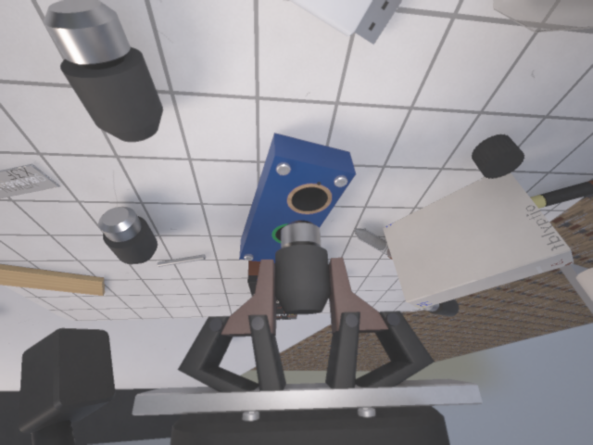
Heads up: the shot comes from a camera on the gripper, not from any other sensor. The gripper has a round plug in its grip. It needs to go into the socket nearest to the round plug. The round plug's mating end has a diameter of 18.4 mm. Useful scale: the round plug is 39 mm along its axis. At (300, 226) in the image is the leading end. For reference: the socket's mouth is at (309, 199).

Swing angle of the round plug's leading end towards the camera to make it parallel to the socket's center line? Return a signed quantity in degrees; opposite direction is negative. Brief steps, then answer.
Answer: If it were straight, the round plug would be seen about 54° from end-on
It's seen about 65° from end-on
Its tail end leans 65 - 54 = 11° further from the camera, so its leading end points nearer to the camera
Final answer: -11
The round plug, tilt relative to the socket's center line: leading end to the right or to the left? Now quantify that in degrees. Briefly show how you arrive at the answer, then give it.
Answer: Leading end at (300, 226)
30 mm back along its center line: (302, 289)
If it were straight, that would be at (305, 285)
The difference has a component of 3.7 px to the left
At about 2.39 px/mm, that's 3.7 / 2.39 = 1.5 mm
Its tail end leans asin(1.5 / 30) = 3° that way, so its leading end points to the right
Final answer: right, 3°
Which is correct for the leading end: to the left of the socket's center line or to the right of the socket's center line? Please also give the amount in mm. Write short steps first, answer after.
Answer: Leading end at (300, 226), socket at (309, 199)
Gap along the axis ≈ 16.0 mm
Pushed straight in, it lands at (298, 201)
Its miss has a component of 11.5 px to the left
Scale that way ≈ 1.96 px/mm
Offset = 11.5 / 1.96 = 5.9 mm
Final answer: left, 5.9 mm
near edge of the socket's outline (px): (308, 186)
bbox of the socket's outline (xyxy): [291, 186, 328, 211]
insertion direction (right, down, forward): [-0.06, -0.80, 0.60]
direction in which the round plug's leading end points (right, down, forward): [-0.03, -0.90, 0.44]
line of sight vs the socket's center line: 49°
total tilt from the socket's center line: 11°
